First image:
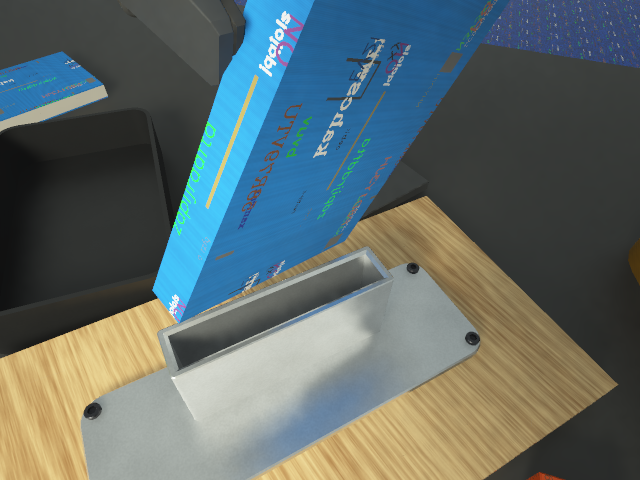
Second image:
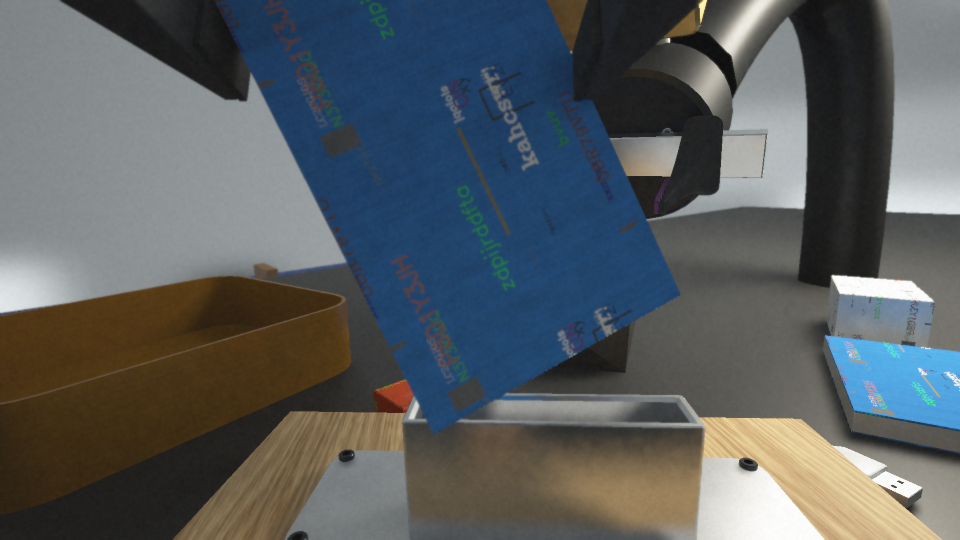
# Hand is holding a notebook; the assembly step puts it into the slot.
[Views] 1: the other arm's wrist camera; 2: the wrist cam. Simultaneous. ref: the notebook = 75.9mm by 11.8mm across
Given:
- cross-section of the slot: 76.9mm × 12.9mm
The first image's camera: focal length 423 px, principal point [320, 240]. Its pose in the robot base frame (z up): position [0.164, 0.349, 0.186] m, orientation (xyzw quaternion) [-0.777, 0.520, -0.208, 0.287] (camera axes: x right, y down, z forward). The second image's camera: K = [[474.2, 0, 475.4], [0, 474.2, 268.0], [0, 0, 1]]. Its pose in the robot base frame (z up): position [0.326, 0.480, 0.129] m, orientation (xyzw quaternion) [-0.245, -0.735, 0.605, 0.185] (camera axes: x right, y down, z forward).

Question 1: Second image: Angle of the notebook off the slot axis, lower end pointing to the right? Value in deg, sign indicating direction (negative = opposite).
25
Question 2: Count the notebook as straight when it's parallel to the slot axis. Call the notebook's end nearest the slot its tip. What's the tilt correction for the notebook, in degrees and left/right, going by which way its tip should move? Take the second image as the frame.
25° left
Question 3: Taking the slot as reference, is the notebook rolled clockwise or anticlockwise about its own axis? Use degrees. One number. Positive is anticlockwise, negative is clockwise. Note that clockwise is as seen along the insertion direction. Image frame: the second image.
19
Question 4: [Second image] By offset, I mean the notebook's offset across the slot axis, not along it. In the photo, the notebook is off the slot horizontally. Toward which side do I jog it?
The left side
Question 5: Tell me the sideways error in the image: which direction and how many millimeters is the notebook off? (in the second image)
Right, 2.2 mm
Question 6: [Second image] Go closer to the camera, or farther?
Farther.
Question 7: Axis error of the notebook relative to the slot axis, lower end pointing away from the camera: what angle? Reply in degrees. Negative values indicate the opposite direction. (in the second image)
-3
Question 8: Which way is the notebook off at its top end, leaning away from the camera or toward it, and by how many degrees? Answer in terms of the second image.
Away from the camera, 3°
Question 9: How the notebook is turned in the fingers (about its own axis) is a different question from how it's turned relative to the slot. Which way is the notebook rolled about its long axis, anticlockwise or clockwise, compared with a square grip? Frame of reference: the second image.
Anticlockwise
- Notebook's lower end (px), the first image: [267, 261]
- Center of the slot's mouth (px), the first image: [282, 303]
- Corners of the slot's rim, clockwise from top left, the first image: [166, 334], [365, 252], [384, 276], [177, 367]
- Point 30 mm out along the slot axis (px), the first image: [278, 247]
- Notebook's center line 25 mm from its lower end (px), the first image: [298, 204]
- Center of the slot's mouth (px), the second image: [547, 407]
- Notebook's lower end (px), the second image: [556, 357]
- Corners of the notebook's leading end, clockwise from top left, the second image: [428, 420], [656, 293], [681, 295], [433, 435]
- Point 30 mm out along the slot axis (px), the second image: [548, 308]
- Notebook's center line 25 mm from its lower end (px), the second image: [516, 274]
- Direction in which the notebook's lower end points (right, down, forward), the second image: [0.44, 0.90, 0.07]
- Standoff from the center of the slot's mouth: 18.0 mm
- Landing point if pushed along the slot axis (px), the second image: [555, 418]
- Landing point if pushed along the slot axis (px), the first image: [270, 292]
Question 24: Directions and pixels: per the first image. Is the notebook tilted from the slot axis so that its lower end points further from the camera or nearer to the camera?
Nearer
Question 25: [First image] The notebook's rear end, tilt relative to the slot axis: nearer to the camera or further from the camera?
Further
